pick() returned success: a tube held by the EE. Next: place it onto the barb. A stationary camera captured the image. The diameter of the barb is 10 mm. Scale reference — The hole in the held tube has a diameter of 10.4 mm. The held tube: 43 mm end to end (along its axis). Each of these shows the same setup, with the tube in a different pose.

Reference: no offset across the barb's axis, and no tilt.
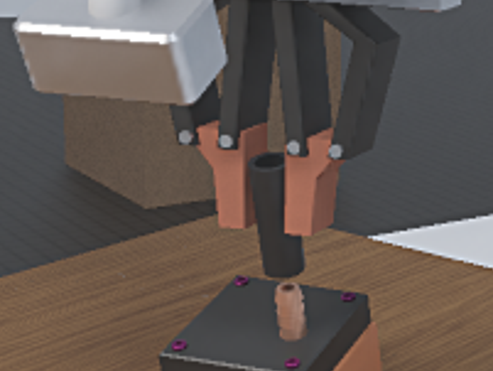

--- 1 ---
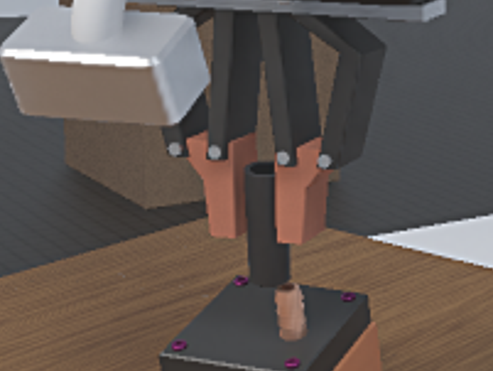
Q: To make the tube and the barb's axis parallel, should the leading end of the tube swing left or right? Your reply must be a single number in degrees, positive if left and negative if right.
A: -4.9
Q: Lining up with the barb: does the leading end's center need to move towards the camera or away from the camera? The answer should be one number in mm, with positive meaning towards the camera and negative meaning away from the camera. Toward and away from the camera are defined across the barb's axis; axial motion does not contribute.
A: 6
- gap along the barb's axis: 2 mm

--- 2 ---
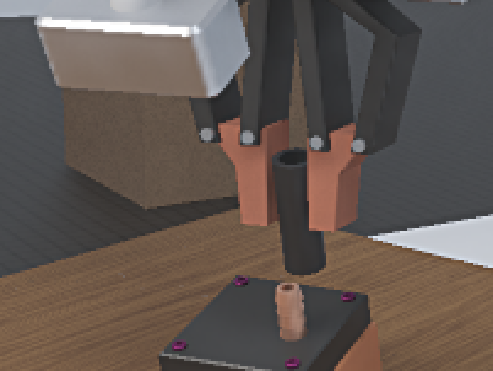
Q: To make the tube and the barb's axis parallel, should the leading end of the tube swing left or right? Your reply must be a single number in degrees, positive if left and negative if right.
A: -1.0
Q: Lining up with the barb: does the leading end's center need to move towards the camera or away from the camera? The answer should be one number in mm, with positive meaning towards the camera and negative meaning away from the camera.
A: -4
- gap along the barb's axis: 10 mm

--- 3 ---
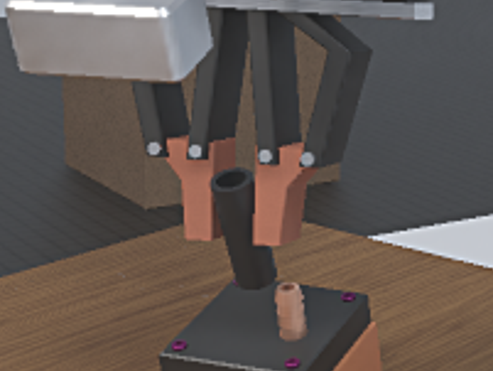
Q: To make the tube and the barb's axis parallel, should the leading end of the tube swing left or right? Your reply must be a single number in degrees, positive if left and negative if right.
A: 4.8
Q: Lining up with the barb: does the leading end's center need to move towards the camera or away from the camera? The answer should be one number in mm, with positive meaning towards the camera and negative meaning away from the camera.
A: 6
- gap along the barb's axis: 2 mm

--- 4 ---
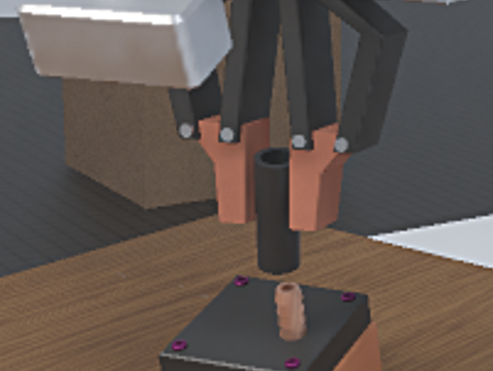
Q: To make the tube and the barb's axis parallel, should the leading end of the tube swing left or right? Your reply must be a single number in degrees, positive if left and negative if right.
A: -5.2
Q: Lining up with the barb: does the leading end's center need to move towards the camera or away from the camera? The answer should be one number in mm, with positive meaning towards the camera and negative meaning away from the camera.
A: -3
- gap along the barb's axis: 12 mm

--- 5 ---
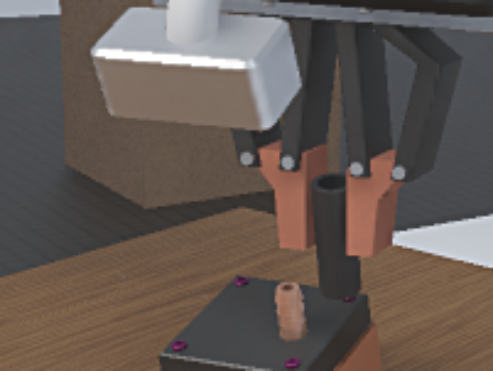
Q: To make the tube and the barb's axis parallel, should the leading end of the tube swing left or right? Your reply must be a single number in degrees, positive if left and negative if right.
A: -2.1
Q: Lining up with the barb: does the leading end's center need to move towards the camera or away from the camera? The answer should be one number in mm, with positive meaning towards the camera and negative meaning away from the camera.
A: -8
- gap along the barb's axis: 1 mm

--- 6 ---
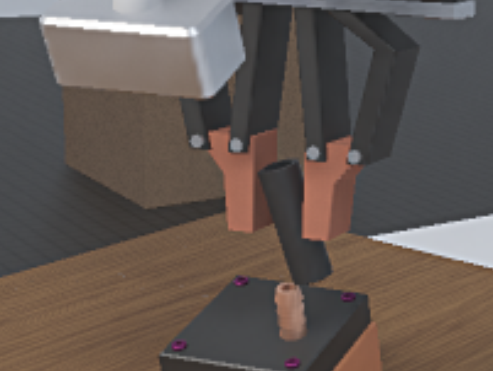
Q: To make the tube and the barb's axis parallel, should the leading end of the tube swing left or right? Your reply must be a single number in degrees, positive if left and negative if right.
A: 9.4
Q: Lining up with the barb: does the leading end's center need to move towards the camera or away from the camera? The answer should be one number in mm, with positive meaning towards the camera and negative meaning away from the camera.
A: 1
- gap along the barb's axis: 2 mm

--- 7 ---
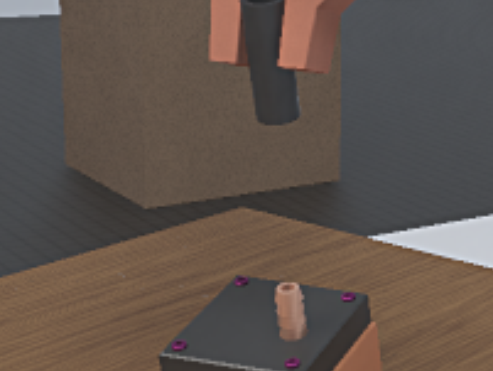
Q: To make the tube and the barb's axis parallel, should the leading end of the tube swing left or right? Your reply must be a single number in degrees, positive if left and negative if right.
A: 0.0
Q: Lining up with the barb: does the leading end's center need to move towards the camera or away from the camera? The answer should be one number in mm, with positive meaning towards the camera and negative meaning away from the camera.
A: 0
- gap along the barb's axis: 68 mm
